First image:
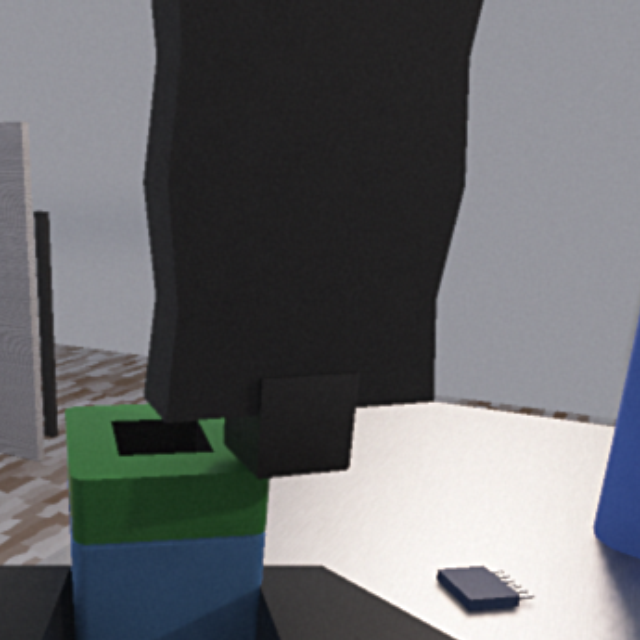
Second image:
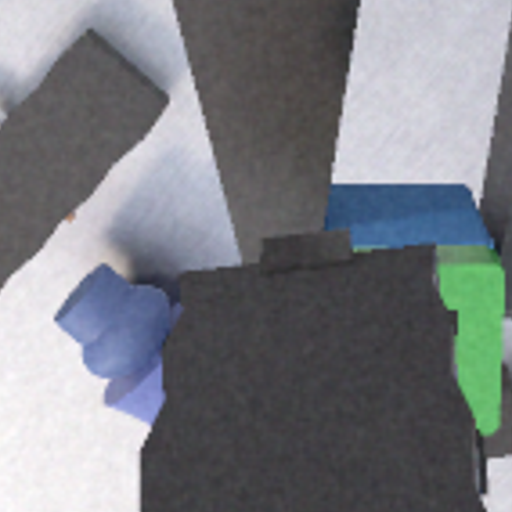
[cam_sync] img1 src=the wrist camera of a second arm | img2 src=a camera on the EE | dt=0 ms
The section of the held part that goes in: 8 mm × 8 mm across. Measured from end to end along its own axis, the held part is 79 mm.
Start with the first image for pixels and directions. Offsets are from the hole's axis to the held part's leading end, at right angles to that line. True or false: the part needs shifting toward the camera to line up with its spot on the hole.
False
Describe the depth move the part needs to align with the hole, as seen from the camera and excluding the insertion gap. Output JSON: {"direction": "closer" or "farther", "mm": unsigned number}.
{"direction": "farther", "mm": 6}
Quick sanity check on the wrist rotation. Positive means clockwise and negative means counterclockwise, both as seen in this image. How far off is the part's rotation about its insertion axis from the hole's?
-7°
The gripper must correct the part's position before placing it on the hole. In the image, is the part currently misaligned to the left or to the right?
To the right
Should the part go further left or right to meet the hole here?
left
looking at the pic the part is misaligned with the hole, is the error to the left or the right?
to the right
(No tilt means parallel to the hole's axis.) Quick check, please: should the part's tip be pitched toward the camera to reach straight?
No
